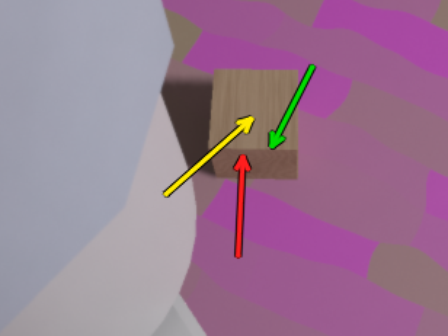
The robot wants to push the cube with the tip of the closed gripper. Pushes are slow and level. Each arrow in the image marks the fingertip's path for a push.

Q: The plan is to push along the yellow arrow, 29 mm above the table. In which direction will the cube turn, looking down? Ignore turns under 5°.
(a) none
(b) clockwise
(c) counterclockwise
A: a
